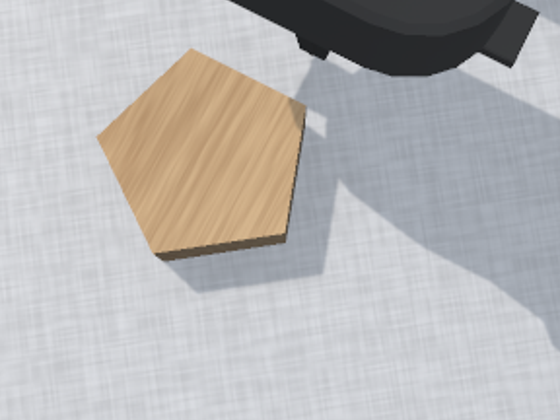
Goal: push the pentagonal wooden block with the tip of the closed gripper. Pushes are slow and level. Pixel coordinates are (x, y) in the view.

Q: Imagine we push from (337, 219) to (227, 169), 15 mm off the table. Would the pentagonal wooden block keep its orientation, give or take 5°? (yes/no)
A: yes
